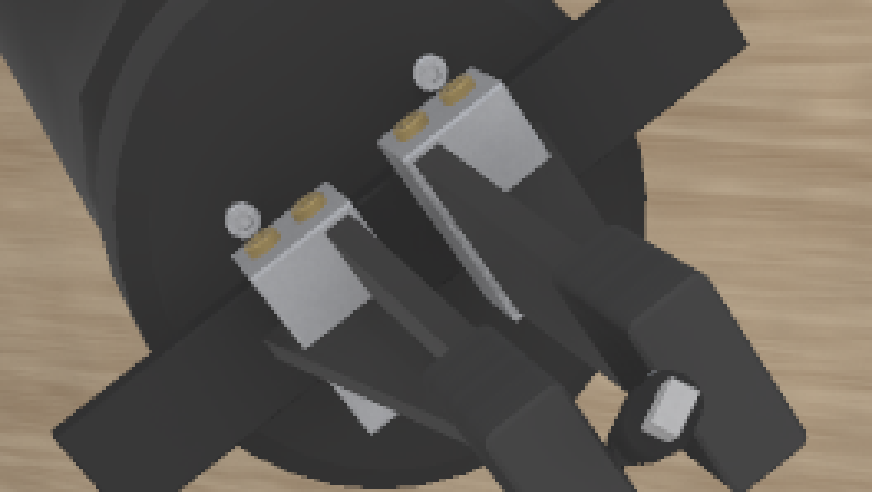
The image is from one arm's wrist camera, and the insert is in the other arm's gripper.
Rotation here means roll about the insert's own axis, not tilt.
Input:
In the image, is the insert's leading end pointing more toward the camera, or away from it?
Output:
toward
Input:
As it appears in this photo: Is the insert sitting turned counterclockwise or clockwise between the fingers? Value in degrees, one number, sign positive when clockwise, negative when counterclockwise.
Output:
-26
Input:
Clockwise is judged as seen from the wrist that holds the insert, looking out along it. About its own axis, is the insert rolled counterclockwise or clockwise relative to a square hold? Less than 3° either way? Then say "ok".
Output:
clockwise
